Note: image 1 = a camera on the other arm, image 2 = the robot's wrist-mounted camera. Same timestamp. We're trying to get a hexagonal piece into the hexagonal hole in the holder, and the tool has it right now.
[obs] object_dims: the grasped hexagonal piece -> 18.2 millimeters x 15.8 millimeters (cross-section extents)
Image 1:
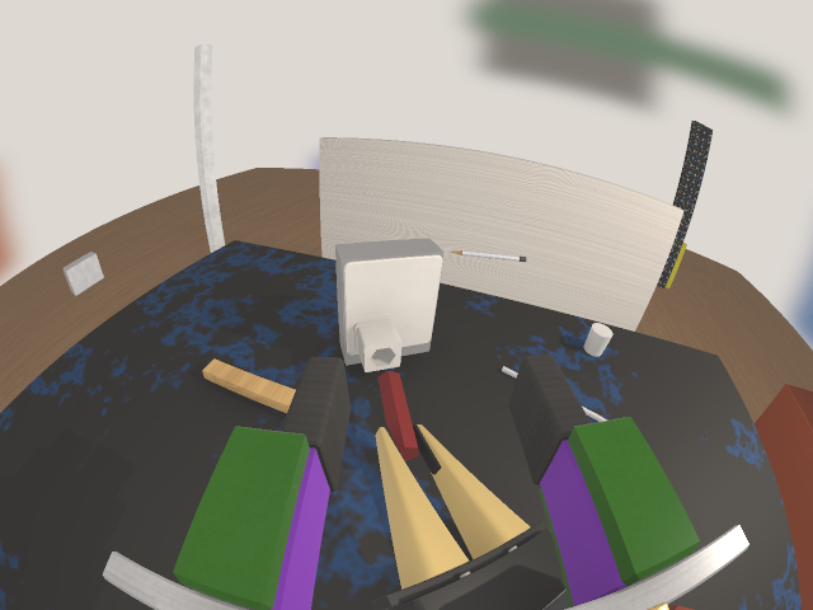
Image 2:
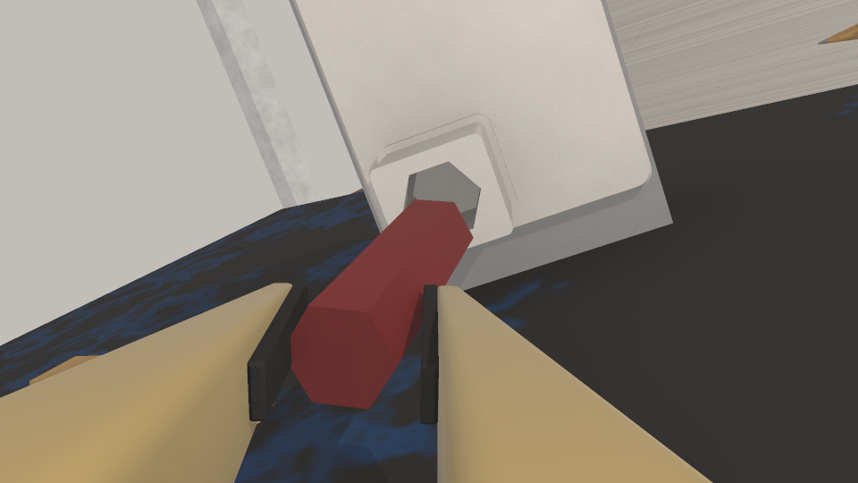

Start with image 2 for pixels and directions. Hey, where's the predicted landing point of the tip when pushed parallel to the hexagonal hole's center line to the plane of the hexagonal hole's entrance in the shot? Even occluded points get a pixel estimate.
(440, 213)

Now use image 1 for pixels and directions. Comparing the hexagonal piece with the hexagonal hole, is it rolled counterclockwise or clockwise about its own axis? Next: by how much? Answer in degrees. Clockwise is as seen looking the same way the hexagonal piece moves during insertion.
Clockwise, 21°

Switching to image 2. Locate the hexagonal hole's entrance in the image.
(441, 202)

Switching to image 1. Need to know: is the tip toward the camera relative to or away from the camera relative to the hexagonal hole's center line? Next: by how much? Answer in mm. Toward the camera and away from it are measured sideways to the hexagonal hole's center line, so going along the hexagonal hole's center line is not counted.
Away, 2.1 mm

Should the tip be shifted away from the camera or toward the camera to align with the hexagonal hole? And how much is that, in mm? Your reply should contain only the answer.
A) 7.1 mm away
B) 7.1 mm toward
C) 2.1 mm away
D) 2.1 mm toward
D

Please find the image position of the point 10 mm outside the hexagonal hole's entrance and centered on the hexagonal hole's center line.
(386, 366)

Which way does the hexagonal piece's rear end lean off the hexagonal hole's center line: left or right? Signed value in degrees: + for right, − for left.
-8

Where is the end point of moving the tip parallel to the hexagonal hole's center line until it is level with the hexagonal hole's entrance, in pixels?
(381, 360)

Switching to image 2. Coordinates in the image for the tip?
(433, 234)

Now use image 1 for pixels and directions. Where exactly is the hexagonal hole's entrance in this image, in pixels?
(383, 357)

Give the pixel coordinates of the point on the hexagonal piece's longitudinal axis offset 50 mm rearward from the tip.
(401, 435)

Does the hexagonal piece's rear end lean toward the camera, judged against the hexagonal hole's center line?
Yes

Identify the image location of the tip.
(389, 379)

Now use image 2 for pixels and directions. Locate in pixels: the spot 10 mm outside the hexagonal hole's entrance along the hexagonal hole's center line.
(438, 211)

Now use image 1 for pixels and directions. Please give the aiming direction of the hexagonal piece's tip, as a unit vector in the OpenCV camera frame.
[-0.19, -0.54, 0.82]

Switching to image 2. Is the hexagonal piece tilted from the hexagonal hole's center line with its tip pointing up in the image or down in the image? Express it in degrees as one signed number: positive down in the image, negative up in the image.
-2

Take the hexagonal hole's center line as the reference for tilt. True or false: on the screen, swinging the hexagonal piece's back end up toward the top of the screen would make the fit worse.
False
